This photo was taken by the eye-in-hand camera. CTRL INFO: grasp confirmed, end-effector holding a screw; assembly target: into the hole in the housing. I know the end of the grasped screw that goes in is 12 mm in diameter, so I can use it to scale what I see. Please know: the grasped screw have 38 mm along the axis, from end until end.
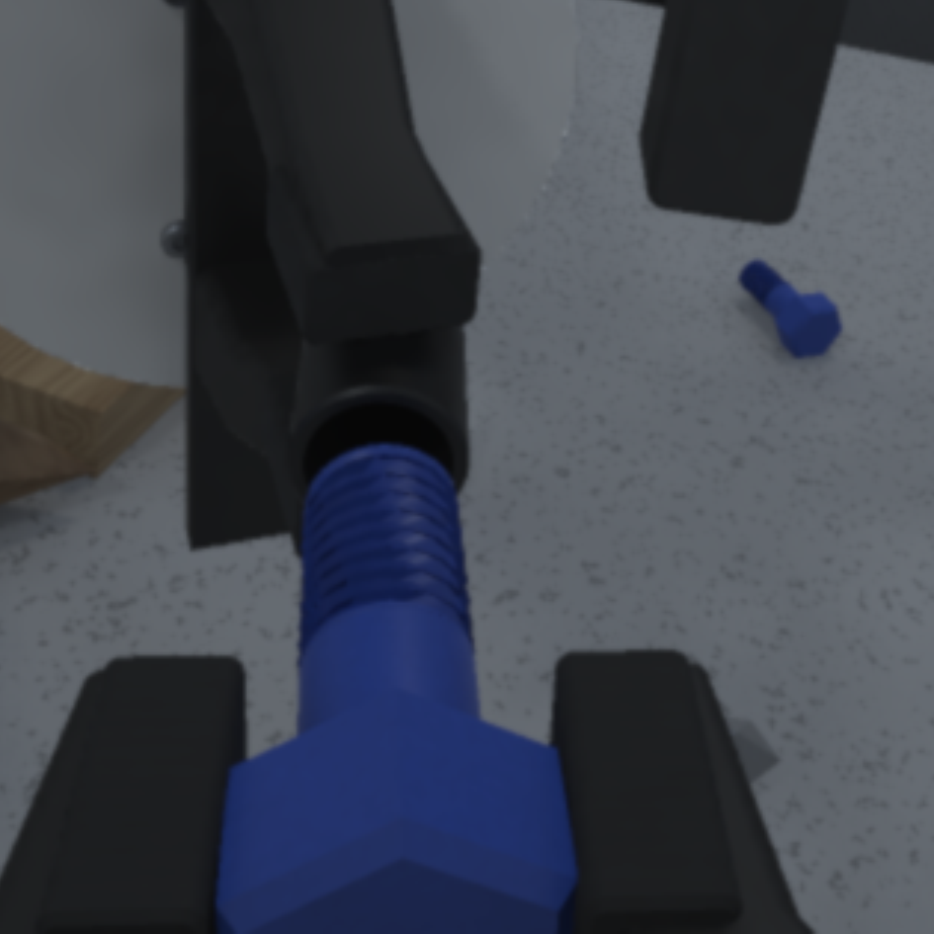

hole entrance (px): (378, 464)
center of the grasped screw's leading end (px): (381, 504)
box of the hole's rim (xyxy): [303, 402, 453, 524]
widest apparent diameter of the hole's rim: 151 px
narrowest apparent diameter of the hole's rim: 122 px
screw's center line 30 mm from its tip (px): (394, 854)
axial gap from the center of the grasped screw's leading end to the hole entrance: 8.5 mm
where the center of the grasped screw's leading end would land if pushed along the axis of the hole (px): (384, 434)
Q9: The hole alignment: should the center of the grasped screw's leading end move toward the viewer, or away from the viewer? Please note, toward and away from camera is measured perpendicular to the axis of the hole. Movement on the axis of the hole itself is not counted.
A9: away
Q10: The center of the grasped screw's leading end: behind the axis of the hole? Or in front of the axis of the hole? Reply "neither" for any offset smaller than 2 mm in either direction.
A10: in front
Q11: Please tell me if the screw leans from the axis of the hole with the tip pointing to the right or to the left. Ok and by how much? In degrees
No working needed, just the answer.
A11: left, 3°
